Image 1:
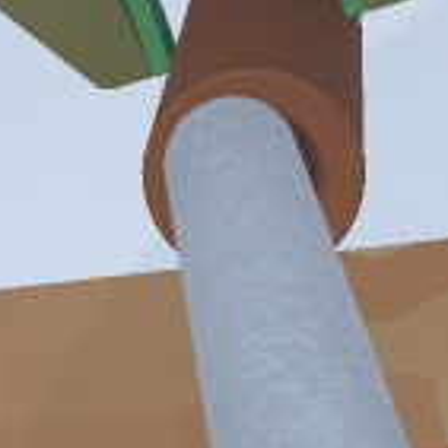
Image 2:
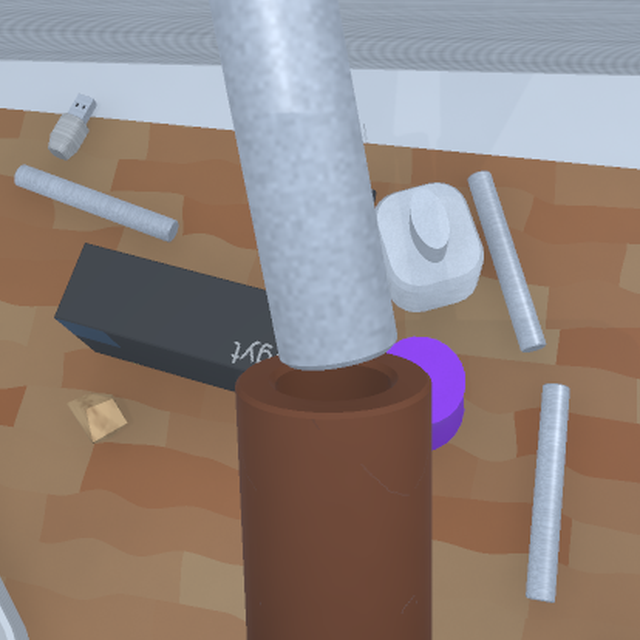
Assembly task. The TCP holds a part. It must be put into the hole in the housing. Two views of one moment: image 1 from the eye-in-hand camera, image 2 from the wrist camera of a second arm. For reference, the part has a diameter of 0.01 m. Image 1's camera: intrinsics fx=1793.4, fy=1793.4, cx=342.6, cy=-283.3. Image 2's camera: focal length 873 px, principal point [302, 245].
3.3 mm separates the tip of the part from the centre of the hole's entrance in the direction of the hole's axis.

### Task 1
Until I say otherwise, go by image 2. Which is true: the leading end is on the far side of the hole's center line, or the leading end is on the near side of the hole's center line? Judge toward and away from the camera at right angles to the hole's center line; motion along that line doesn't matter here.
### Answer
near side

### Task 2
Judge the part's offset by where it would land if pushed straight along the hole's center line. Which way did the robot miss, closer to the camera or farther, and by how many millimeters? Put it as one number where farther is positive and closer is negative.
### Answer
-3.2 mm

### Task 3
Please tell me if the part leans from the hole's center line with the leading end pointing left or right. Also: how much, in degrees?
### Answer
9 deg right

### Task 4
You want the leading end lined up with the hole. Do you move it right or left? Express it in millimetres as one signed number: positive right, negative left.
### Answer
-0.6

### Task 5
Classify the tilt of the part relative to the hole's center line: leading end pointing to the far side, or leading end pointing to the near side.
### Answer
near side

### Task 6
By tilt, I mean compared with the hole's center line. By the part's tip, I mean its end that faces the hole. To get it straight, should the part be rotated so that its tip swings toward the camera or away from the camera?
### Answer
Away from the camera
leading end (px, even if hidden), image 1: [230, 158]
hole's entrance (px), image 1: [253, 178]
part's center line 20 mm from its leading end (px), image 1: [261, 274]
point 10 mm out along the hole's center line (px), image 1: [245, 233]
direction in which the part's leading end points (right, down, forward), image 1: [-0.16, -0.13, 0.98]
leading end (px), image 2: [339, 352]
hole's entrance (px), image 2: [333, 377]
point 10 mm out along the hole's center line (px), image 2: [330, 265]
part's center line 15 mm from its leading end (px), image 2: [306, 175]
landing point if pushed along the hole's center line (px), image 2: [340, 390]
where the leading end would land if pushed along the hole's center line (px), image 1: [233, 141]
